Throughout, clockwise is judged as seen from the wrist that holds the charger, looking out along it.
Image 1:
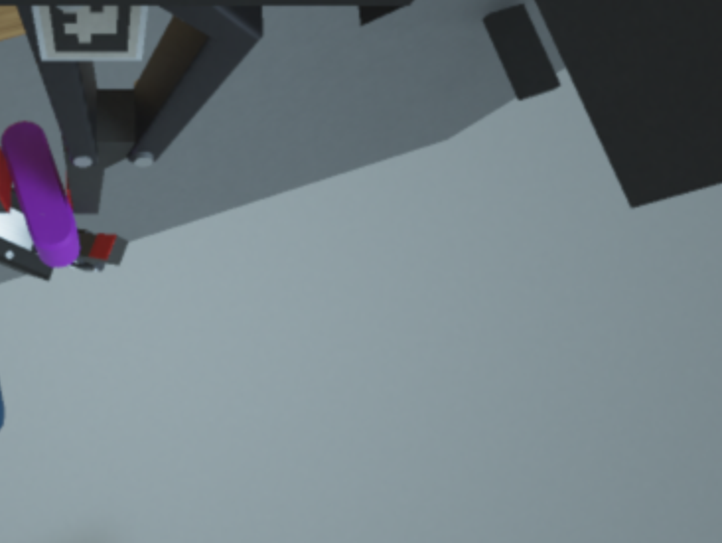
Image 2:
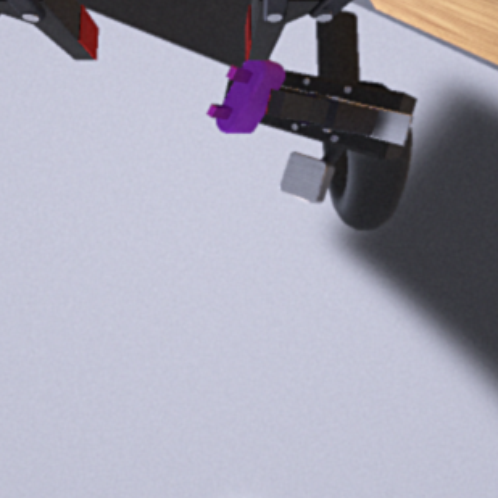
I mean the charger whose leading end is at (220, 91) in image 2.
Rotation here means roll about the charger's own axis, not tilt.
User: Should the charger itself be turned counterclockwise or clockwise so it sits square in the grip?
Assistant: clockwise
